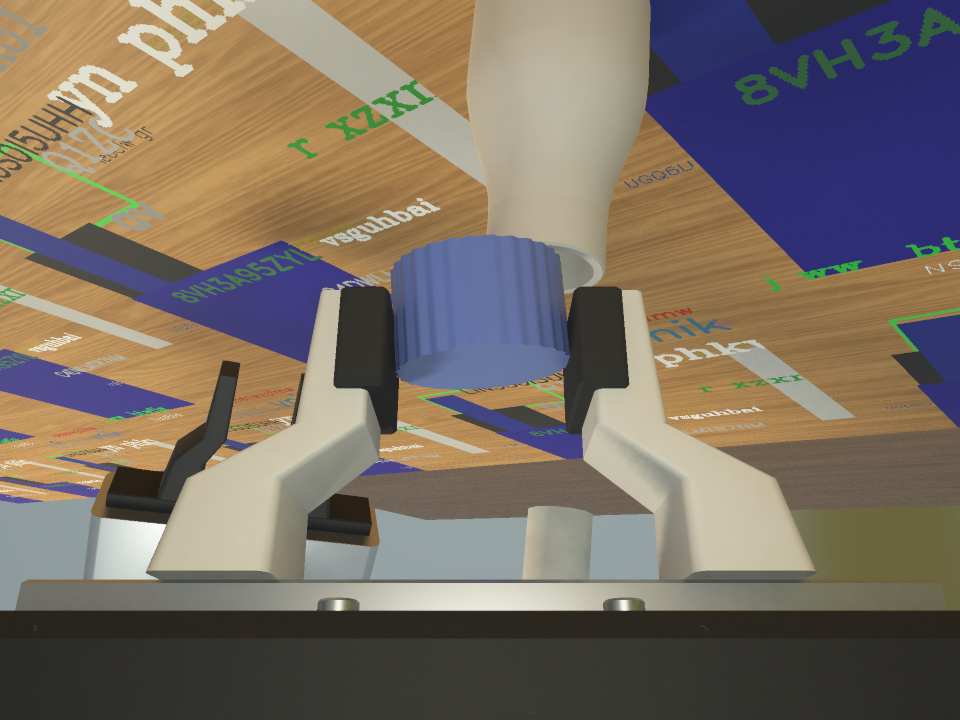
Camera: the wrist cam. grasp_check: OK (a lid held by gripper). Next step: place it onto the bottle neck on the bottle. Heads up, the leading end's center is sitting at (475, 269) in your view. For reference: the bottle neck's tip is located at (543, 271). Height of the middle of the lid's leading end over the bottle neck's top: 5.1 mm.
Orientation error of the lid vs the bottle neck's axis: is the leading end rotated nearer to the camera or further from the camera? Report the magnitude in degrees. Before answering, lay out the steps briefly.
If it were straight, the lid would be seen about 65° from end-on
It's seen about 69° from end-on
Its tail end leans 69 - 65 = 4° further from the camera, so its leading end points nearer to the camera
=> 4° nearer
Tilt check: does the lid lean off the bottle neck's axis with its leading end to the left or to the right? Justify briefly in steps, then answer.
Leading end at (475, 269)
10 mm back along its center line: (480, 326)
If it were straight, that would be at (470, 325)
The difference has a component of 9.9 px to the right
At about 6.09 px/mm, that's 9.9 / 6.09 = 1.6 mm
Its tail end leans asin(1.6 / 10) = 9° that way, so its leading end points to the left
=> Left
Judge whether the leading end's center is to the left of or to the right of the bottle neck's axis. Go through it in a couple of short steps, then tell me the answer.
Leading end at (475, 269), bottle neck at (543, 271)
Gap along the axis ≈ 5.1 mm
Pushed straight on, it lands at (478, 242)
Its miss has a component of 67.5 px to the left
Scale that way ≈ 5.73 px/mm
Offset = 67.5 / 5.73 = 11.8 mm
=> Left
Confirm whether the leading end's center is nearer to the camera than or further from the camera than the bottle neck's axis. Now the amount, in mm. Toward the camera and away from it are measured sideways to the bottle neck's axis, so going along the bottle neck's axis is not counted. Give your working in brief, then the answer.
Leading end at (475, 269), bottle neck at (543, 271)
Gap along the axis ≈ 5.1 mm
Pushed straight on, it lands at (478, 242)
Its miss has a component of 23.5 px nearer to the camera
Scale that way ≈ 2.51 px/mm
Offset = 23.5 / 2.51 = 9.4 mm
=> 9.4 mm nearer
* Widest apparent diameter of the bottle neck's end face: 116 px
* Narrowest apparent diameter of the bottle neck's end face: 50 px
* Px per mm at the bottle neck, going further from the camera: 2.4
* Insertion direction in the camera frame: [0.09, -0.95, 0.31]
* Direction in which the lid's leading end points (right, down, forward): [-0.08, -0.96, 0.26]
